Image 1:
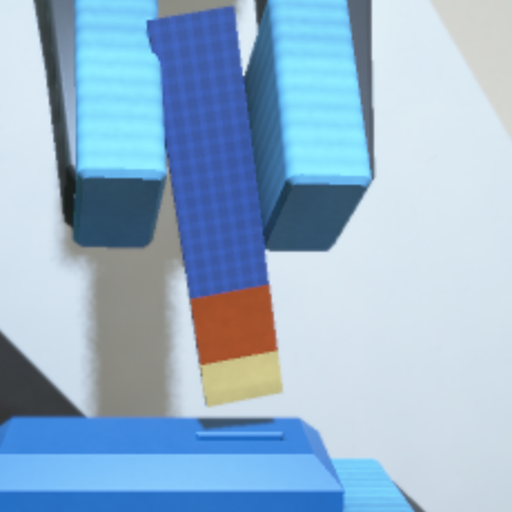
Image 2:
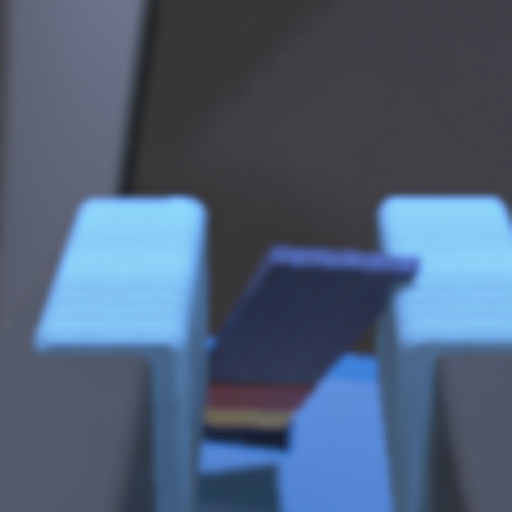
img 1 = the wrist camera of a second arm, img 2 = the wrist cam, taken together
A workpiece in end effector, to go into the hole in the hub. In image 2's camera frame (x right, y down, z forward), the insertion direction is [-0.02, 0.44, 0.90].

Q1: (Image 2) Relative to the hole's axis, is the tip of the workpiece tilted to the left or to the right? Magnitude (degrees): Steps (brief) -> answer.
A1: Tip at (228, 415)
30 mm back along its center line: (334, 275)
If it were straight, that would be at (233, 255)
The difference has a component of 100.7 px to the right
At about 21.06 px/mm, that's 100.7 / 21.06 = 4.8 mm
Its back end leans asin(4.8 / 30) = 9° that way, so its tip points to the left
So: 9° left
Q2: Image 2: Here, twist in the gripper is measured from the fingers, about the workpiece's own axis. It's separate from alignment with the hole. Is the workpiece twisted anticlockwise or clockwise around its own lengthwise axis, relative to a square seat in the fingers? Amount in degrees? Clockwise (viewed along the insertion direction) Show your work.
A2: Across its tip, its midline runs from (172, 412) to (283, 418)
Square in the fingers, that would run from (172, 413) to (283, 418)
So it's rolled about 0°
So: 0°
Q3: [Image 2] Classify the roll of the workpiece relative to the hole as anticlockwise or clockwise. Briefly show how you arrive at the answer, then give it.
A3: Across its tip, its midline runs from (172, 412) to (283, 418)
Matched to the hole, that would run from (173, 406) to (283, 424)
So it's rolled about 7° anticlockwise
So: anticlockwise
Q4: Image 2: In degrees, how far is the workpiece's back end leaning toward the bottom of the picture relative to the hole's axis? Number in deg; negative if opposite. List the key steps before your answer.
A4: Tip at (228, 415)
30 mm back along its center line: (334, 275)
If it were straight, that would be at (233, 255)
The difference has a component of 17.0 px toward the bottom of the picture
At about 20.09 px/mm, that's 17.0 / 20.09 = 0.8 mm
Its back end leans asin(0.8 / 30) = 2° that way, so its tip points toward the top of the picture
So: 2
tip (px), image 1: (244, 398)
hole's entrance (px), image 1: (240, 436)
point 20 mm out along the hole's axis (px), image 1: (247, 216)
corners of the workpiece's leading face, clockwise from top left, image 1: (205, 403), (280, 388), (283, 392), (207, 407)
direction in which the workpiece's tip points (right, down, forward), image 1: [0.16, 0.93, 0.33]
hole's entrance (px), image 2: (231, 431)
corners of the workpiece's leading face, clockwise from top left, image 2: (173, 403), (283, 408), (283, 427), (172, 422)
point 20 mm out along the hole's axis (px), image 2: (234, 340)
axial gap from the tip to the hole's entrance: 3.7 mm
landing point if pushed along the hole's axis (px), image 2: (227, 430)
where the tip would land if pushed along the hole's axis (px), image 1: (242, 436)
